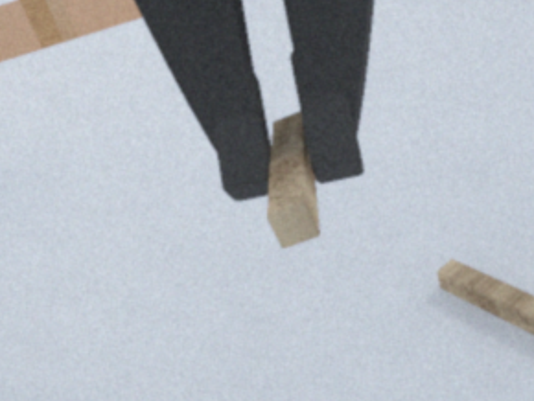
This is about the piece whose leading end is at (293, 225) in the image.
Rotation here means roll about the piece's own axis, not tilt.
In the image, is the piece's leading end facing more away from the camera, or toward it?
toward
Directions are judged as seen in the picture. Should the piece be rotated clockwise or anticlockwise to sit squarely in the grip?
clockwise
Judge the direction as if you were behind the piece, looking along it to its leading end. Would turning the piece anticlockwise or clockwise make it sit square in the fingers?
anticlockwise
